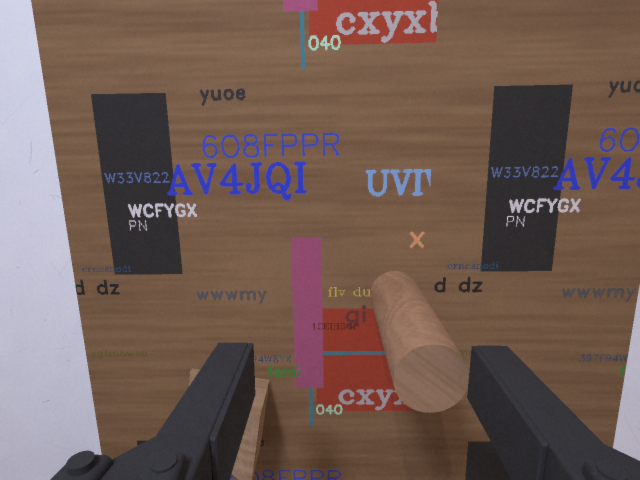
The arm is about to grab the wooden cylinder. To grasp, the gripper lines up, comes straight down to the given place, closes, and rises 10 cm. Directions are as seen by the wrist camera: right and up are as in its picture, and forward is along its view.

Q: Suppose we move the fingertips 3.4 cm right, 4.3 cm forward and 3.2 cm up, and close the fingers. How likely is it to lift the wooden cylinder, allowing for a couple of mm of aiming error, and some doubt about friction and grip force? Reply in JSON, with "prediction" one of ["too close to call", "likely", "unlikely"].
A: {"prediction": "unlikely"}
